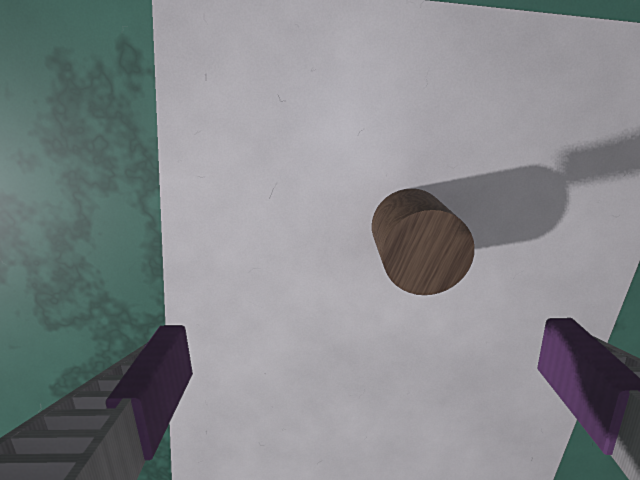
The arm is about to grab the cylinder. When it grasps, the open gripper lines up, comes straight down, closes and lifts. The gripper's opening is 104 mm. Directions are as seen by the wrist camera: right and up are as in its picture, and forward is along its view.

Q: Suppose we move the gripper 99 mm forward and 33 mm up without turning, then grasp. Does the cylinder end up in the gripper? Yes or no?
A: No

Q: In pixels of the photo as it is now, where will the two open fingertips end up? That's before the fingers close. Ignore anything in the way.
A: [248, 240] and [438, 236]

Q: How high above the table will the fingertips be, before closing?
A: 17 mm

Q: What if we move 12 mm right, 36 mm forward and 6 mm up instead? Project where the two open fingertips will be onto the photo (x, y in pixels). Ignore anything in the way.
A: [251, 309] and [520, 304]

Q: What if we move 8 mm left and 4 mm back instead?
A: [158, 354] and [522, 348]

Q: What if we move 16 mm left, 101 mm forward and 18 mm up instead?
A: [221, 266] and [410, 262]
